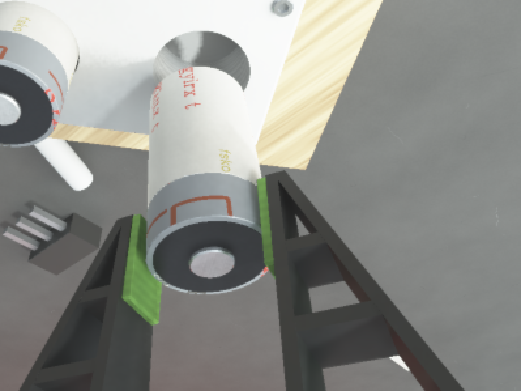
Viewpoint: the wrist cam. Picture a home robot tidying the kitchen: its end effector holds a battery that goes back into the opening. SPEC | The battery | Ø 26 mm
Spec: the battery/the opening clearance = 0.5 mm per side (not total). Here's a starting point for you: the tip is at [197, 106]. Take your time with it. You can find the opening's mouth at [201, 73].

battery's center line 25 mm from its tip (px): [203, 171]
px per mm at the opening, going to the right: 3.6
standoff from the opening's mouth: 7.9 mm
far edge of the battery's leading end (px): [198, 142]
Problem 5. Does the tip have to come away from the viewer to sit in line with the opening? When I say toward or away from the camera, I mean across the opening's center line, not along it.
no
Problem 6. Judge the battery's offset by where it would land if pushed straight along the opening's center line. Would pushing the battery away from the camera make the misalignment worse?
Yes
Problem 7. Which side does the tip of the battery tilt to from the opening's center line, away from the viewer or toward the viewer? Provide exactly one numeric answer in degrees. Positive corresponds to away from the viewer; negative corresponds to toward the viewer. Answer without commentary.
1
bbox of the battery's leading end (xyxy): [149, 65, 244, 142]
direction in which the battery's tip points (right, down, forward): [-0.07, -0.67, 0.74]
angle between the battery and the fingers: 4°
